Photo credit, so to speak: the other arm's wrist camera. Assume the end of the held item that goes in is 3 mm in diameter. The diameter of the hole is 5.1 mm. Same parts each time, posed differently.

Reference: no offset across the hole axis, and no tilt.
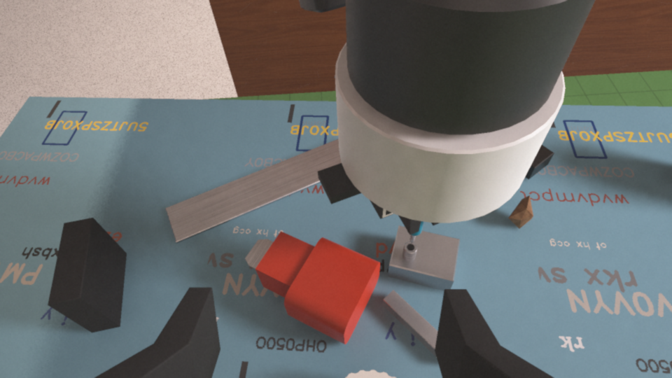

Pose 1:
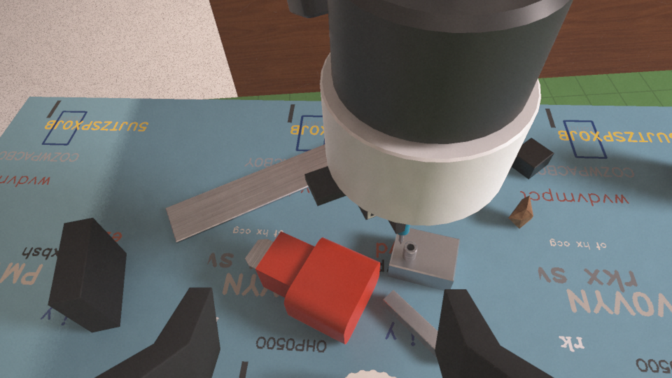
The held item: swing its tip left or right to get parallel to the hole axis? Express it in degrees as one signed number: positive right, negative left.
-2
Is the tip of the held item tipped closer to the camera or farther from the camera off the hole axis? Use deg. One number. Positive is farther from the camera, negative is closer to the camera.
-2
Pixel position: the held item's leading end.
[400, 243]

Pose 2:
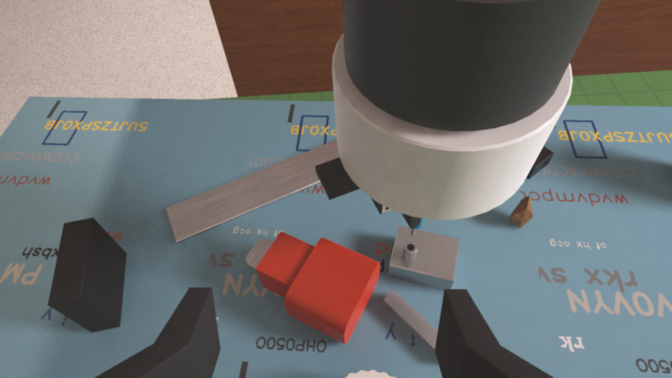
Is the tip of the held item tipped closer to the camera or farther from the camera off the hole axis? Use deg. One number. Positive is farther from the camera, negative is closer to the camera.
+2
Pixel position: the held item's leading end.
[412, 235]

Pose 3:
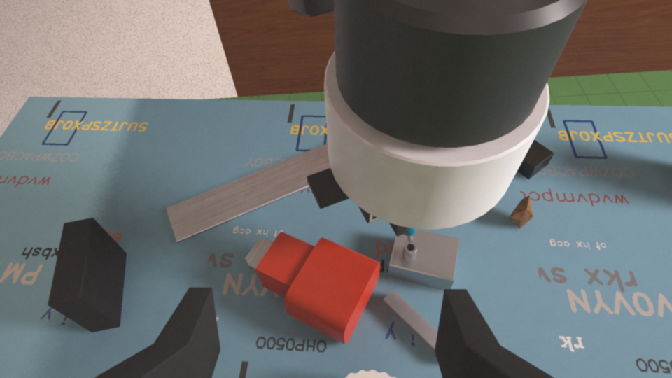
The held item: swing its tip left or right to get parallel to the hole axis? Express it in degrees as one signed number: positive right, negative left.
-8
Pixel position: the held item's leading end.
[410, 243]

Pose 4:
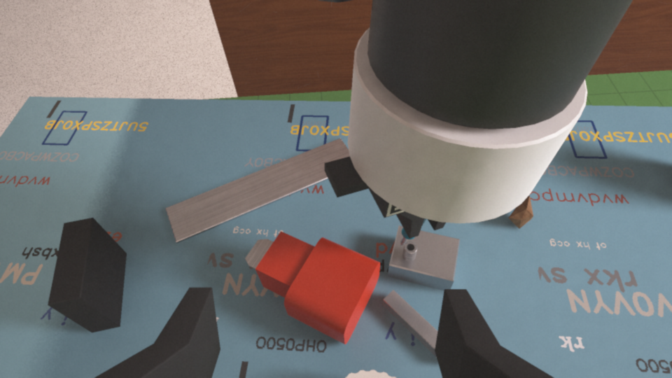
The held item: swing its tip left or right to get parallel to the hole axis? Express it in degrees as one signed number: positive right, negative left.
+11
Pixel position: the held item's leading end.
[401, 245]

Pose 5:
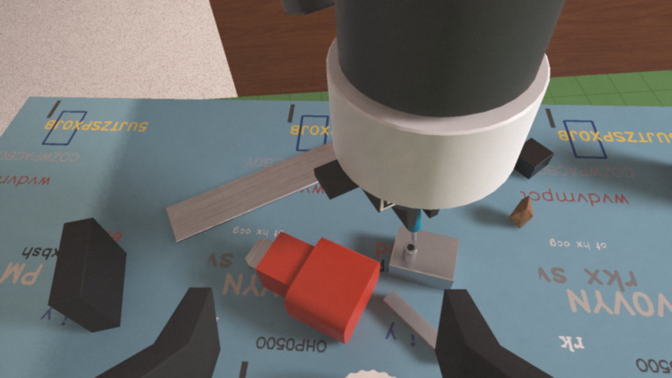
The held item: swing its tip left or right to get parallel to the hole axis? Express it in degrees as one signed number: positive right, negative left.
-8
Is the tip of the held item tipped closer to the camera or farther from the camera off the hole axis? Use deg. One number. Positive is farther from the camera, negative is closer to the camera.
-6
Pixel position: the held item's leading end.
[414, 243]

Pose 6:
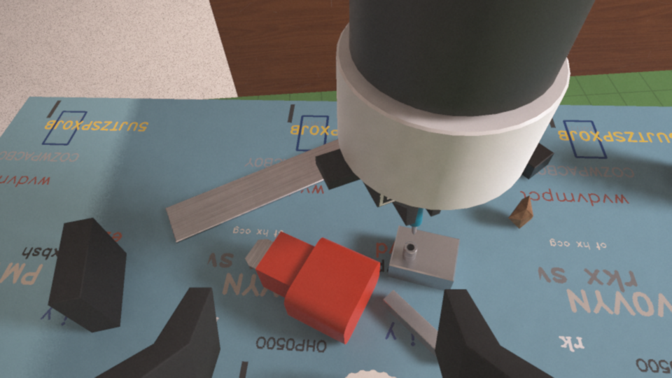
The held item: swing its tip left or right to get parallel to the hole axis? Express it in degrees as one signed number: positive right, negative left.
-4
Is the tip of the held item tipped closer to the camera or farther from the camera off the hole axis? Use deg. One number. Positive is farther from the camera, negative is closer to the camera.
+1
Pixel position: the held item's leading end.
[413, 234]

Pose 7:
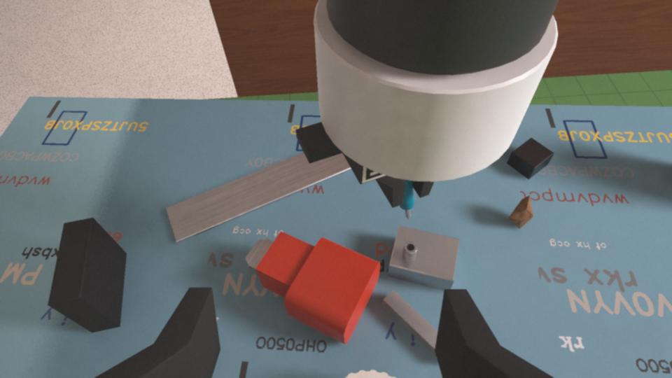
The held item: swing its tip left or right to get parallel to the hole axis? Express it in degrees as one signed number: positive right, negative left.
-9
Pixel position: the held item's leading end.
[408, 219]
